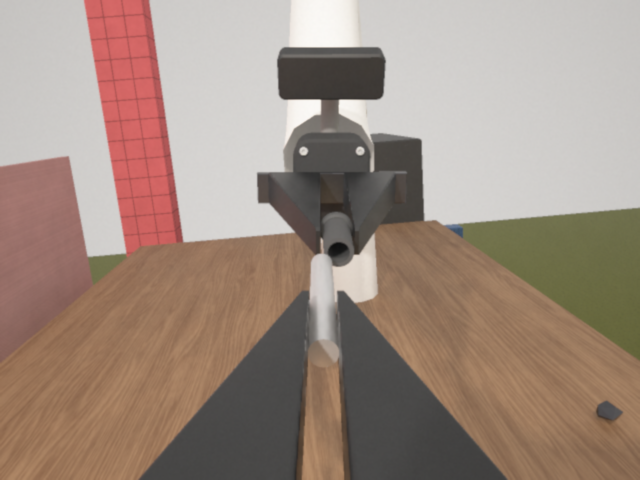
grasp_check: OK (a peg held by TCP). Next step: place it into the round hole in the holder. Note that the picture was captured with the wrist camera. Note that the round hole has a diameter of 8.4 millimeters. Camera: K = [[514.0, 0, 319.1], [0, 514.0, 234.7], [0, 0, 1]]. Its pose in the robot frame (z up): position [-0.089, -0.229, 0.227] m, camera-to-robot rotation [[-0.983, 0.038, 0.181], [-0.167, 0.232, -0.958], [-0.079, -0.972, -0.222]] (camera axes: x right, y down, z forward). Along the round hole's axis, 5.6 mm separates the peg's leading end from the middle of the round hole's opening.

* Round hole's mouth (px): [338, 252]
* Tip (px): [321, 263]
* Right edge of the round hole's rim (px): [349, 251]
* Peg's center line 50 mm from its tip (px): [322, 326]
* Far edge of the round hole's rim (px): [339, 262]
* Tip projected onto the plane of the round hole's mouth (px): [321, 258]
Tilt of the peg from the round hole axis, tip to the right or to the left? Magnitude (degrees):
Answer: Left, 0.3°
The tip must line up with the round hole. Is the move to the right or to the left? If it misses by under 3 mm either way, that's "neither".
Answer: Right
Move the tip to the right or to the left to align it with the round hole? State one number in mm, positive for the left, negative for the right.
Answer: -6.5
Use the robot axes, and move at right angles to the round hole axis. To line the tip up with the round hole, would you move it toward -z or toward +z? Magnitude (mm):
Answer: +z, 2.0 mm
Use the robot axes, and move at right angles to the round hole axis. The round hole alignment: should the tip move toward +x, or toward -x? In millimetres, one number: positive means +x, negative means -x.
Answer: -6.5
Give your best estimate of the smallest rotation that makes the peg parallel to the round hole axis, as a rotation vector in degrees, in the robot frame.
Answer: [0, 0, 0]
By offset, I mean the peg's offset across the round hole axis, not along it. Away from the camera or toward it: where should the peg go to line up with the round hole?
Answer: Toward it
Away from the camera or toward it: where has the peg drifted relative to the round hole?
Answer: Away from it
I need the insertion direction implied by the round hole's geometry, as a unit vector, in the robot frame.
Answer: [0.16, -0.98, 0.07]
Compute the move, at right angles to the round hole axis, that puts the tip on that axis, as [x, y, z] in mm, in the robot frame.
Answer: [-6.5, -0.9, 2.0]
